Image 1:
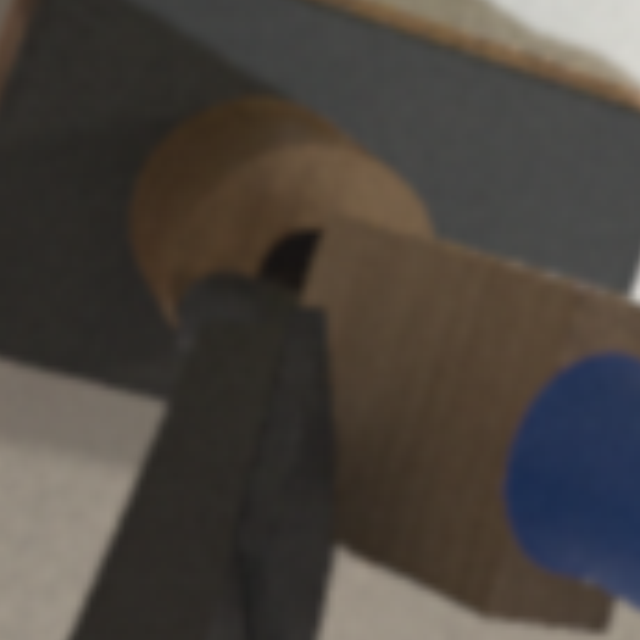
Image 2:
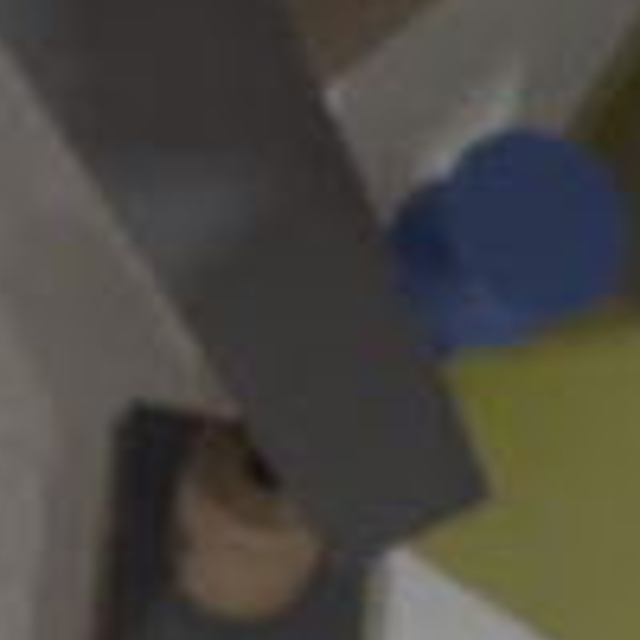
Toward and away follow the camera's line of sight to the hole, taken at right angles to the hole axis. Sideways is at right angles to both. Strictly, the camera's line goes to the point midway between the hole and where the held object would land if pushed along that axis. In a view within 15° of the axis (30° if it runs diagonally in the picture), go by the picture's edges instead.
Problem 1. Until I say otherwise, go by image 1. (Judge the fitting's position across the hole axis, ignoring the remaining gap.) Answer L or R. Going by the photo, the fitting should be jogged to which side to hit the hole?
R
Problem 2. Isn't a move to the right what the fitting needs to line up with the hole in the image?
Yes
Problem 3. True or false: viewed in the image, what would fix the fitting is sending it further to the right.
True
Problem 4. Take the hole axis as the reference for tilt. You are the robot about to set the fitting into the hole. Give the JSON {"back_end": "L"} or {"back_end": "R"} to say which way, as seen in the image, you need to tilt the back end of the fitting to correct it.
{"back_end": "L"}
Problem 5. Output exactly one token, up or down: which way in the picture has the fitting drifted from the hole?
down
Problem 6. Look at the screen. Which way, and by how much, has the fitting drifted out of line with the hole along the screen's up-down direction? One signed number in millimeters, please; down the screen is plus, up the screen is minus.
+1.6 mm
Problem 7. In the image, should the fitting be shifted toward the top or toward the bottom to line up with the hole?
Toward the top
